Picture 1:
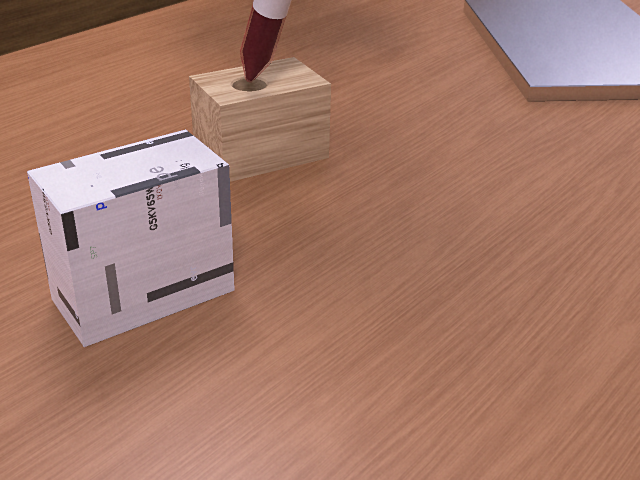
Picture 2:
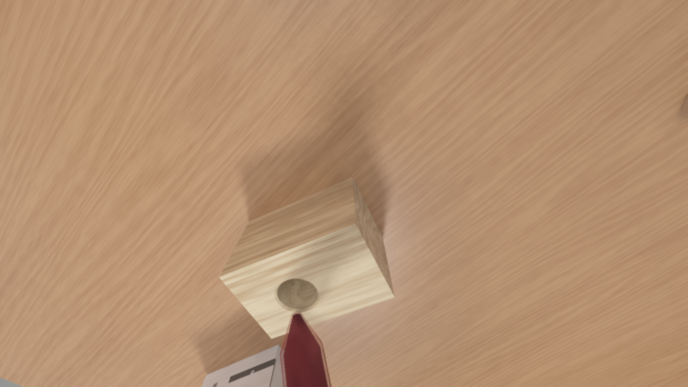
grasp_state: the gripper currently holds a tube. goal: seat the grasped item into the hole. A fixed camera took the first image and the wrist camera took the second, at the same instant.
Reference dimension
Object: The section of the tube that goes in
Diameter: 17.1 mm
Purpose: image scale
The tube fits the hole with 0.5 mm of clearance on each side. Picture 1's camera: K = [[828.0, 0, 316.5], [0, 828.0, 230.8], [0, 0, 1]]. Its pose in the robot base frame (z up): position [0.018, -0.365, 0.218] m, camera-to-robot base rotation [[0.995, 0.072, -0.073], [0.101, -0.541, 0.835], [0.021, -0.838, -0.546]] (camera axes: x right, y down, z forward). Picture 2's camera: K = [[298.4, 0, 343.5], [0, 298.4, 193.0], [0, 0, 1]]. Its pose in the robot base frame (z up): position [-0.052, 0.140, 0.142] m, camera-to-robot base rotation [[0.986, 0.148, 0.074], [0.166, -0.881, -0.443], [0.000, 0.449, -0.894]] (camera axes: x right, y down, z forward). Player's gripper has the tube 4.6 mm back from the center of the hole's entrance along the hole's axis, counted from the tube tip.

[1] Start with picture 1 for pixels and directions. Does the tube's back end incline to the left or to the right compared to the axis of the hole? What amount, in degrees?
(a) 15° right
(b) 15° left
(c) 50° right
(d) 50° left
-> a

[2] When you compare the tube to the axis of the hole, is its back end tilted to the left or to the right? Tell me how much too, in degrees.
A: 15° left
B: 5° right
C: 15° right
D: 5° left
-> C

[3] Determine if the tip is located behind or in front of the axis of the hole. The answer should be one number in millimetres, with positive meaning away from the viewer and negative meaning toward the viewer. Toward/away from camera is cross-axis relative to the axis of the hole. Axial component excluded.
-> -6

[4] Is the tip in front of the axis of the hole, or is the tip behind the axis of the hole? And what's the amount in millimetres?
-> In front, 6 mm

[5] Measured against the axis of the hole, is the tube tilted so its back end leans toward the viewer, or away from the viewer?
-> Toward

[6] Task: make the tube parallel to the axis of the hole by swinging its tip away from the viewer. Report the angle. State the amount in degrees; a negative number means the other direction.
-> -13
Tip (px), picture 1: x=249, y=79
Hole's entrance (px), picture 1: x=249, y=83
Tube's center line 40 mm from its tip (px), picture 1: x=268, y=14
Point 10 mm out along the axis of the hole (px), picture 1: x=249, y=65
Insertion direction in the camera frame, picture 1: [-0.02, 0.84, 0.55]
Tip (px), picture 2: x=296, y=314
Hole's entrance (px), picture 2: x=297, y=295
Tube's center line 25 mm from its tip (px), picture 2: x=305, y=375
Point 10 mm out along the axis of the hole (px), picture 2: x=293, y=314
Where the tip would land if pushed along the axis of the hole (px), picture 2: x=297, y=305
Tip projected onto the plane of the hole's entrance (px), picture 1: x=249, y=88
